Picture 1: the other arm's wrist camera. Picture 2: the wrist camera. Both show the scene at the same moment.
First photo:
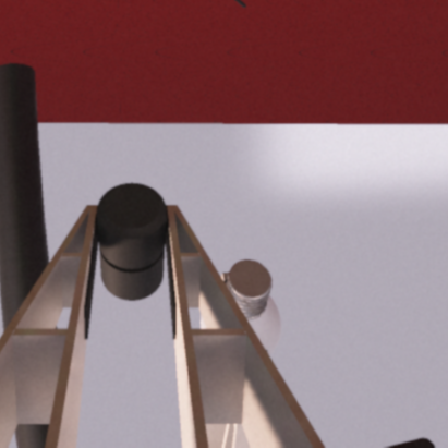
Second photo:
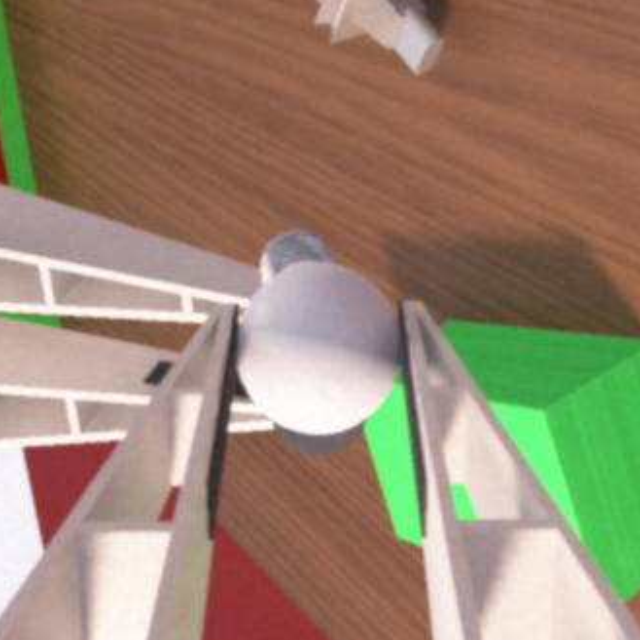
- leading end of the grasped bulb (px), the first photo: (250, 278)
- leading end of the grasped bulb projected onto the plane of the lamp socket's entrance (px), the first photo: (250, 276)
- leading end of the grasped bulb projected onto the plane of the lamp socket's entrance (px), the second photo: (295, 257)
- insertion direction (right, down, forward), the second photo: [-0.09, -0.32, 0.94]
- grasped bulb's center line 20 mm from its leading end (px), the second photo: (312, 323)
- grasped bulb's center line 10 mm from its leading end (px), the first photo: (246, 296)
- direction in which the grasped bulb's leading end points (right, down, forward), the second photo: [-0.15, -0.30, 0.94]
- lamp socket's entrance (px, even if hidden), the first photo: (132, 272)
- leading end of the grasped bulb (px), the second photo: (296, 260)
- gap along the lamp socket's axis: 1.0 mm
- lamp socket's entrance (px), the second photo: (319, 416)
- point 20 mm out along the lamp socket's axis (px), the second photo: (329, 494)
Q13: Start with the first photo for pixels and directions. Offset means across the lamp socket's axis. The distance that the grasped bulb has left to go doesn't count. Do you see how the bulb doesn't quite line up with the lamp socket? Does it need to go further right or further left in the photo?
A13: It needs to go further left.
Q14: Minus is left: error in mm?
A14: 31.6 mm
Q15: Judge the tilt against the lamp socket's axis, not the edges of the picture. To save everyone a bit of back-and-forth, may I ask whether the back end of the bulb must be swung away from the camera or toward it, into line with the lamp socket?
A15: Toward
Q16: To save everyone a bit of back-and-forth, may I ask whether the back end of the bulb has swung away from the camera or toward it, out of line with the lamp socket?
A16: Away
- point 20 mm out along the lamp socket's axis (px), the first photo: (132, 312)
